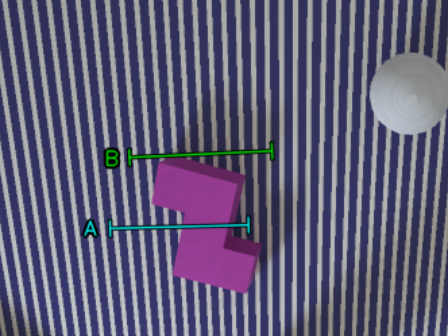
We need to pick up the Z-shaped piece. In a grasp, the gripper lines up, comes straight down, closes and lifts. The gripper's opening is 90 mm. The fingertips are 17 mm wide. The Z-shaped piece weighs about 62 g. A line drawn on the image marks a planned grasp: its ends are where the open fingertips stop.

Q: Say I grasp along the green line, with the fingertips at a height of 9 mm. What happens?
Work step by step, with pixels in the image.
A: Open fingertips: [129, 157] and [272, 150]
Way in: clear.
The fingers overlap it by 12 mm from their tips.
They meet a corner or a slope.
That's too steep for friction to hold.
Answer: It slips out as the fingers close.
